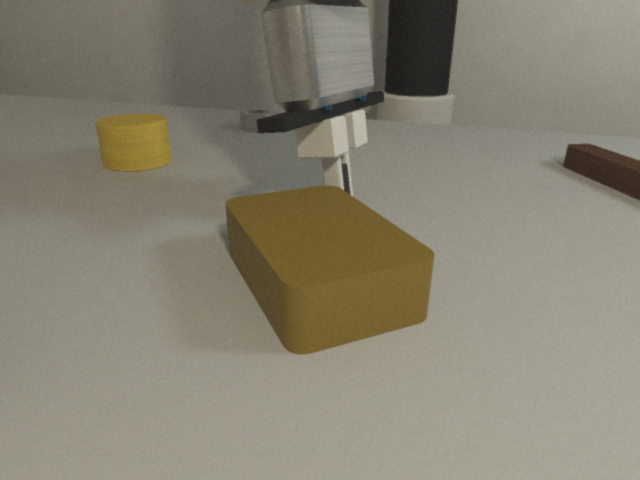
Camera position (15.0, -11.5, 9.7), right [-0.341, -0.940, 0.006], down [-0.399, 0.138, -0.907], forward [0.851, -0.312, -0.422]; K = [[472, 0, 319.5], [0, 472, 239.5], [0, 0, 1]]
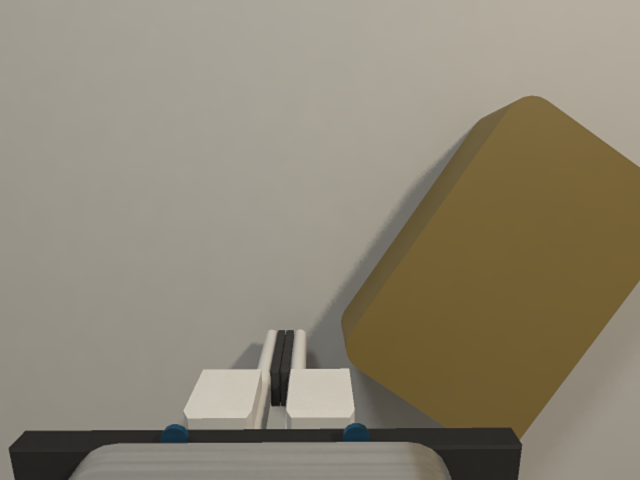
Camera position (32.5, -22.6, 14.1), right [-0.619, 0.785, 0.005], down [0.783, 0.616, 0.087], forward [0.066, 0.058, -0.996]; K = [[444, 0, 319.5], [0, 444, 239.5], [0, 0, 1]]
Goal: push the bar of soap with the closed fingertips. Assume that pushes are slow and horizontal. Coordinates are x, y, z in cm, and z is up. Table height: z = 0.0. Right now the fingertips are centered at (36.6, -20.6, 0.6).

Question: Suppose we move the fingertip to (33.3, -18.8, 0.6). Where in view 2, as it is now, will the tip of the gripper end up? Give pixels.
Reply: (399, 298)

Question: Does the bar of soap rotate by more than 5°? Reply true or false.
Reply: false

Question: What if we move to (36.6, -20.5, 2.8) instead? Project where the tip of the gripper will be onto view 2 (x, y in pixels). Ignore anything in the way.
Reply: (286, 376)

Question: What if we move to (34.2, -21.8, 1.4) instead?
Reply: (302, 266)

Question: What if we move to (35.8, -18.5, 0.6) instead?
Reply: (357, 368)
